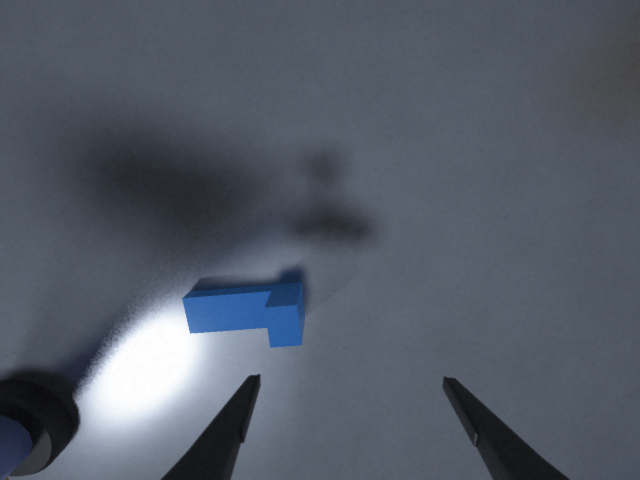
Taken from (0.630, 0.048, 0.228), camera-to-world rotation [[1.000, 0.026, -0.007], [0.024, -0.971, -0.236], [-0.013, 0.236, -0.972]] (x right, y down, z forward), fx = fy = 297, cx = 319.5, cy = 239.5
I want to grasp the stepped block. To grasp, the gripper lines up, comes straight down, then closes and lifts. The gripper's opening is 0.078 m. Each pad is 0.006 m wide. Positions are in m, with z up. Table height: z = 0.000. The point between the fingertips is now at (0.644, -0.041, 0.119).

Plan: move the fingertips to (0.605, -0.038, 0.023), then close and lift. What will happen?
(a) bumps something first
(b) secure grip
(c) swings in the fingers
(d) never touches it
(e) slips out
d
